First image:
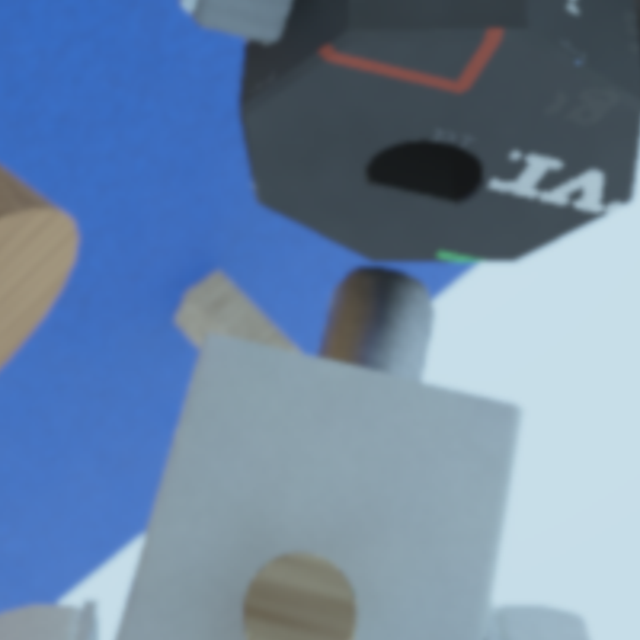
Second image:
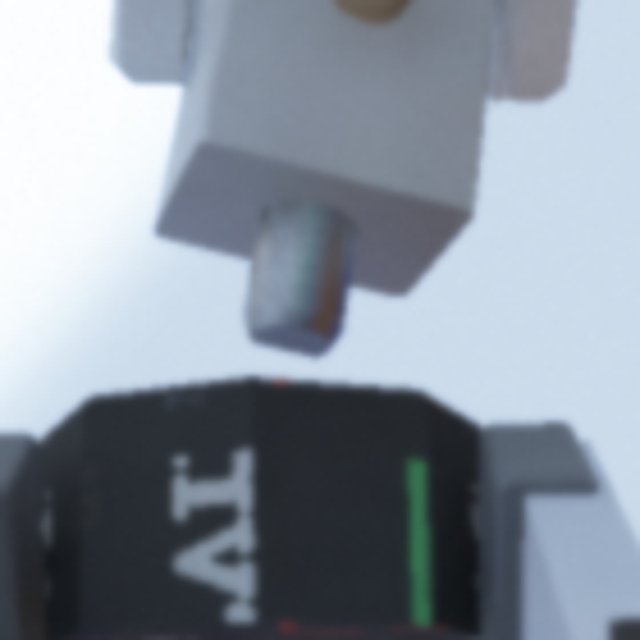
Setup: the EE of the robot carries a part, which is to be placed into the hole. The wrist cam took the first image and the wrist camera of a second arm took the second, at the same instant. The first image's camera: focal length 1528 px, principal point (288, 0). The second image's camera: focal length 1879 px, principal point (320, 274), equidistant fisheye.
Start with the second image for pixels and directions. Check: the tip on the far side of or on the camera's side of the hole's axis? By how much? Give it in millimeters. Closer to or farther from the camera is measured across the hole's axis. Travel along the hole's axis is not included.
far side, 4.8 mm

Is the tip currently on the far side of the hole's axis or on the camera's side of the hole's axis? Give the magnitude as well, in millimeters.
far side, 4.8 mm
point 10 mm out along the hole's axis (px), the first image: (425, 266)
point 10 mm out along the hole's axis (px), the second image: (268, 327)
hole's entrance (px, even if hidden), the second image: (269, 433)

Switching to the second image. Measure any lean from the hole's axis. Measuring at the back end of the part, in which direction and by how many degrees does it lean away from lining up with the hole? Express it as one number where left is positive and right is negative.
-9°

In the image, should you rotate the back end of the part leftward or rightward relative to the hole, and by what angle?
Leftward, 9°
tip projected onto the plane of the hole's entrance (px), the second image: (291, 443)
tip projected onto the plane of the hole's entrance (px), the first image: (389, 198)
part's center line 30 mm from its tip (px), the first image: (312, 612)
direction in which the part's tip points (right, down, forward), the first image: [0.24, -0.80, 0.55]
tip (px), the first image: (387, 285)
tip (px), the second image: (290, 342)

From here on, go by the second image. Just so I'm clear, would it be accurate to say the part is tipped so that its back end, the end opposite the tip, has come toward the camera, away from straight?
No

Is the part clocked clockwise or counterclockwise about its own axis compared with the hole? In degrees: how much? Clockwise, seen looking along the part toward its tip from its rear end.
counterclockwise, 17°
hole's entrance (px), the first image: (424, 175)
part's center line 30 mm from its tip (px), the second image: (330, 75)
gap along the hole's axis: 9.7 mm
